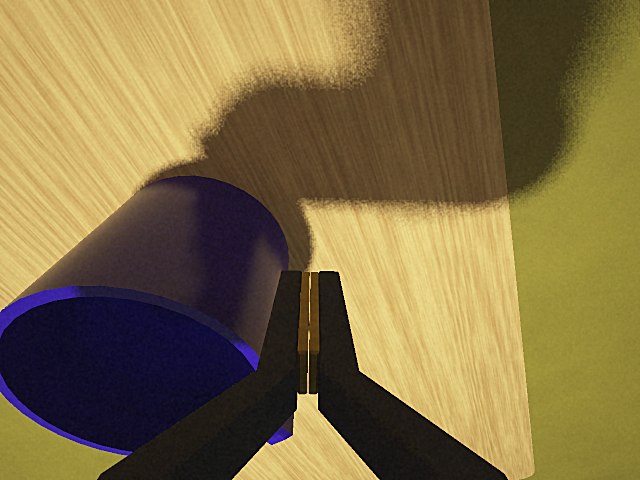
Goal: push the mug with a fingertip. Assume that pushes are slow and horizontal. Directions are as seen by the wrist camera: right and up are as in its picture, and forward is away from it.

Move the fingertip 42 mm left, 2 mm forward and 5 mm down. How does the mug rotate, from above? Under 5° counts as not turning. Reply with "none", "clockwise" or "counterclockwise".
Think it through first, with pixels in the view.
The push goes from (309, 291) to (159, 307).
In the view, it goes mostly left.
The center of mass is at (194, 303). Projected to the push's height, it's at (159, 383).
The push's line passes above the center of mass.
Pushing left, above the center of mass, turns it counterclockwise.
Answer: counterclockwise

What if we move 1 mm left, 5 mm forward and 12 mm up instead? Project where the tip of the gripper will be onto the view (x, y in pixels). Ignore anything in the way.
(305, 248)

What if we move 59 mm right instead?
(524, 291)

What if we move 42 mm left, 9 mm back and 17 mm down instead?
(137, 367)

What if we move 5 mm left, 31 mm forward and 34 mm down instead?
(298, 370)
